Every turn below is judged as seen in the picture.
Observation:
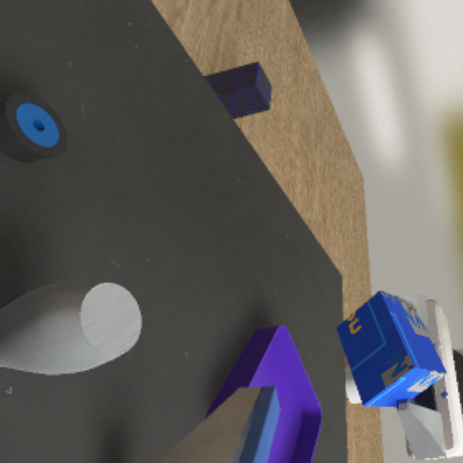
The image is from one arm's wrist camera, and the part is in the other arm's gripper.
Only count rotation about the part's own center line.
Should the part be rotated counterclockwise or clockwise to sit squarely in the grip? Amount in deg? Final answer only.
Clockwise, 19 degrees
